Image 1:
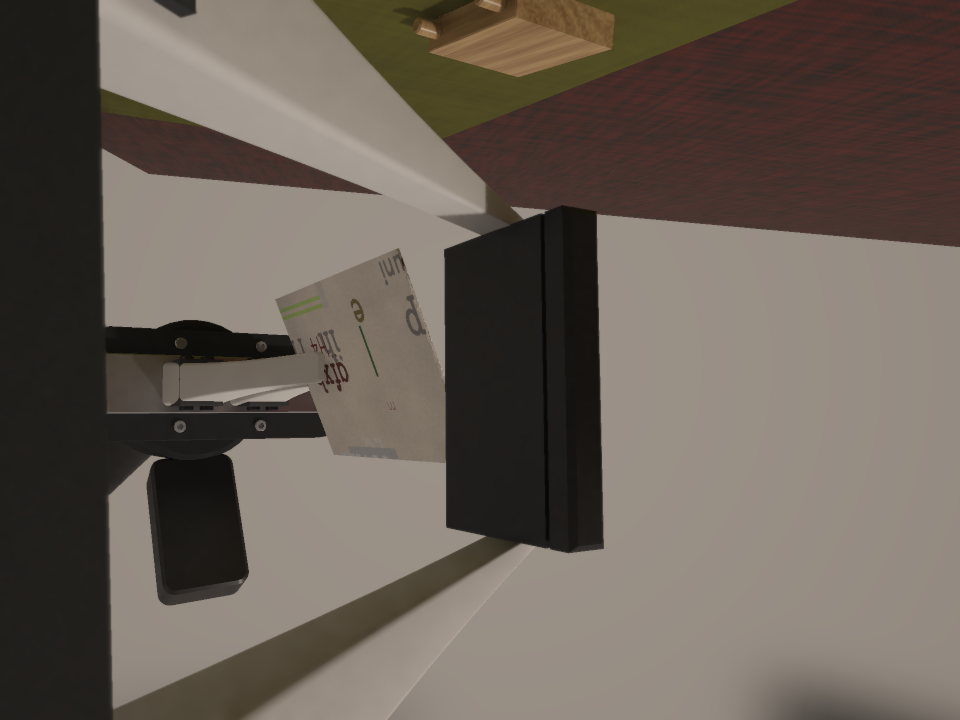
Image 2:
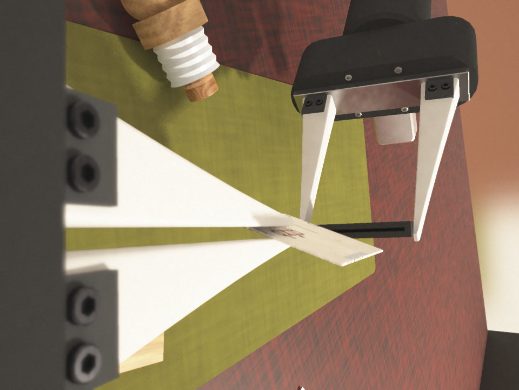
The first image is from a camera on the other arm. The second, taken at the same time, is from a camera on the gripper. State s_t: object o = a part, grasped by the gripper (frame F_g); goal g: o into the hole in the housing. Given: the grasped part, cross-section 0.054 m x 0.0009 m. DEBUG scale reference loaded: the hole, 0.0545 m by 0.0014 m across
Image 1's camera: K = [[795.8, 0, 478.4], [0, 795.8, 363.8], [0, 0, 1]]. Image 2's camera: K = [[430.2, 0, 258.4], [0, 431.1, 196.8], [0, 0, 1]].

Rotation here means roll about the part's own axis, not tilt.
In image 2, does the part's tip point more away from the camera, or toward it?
away
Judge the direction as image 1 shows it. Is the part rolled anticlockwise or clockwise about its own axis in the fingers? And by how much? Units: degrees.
22° anticlockwise
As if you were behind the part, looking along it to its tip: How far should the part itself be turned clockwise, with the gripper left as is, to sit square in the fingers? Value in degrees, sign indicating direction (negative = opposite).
-22
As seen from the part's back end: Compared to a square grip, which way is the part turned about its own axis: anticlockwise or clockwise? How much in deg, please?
22° clockwise
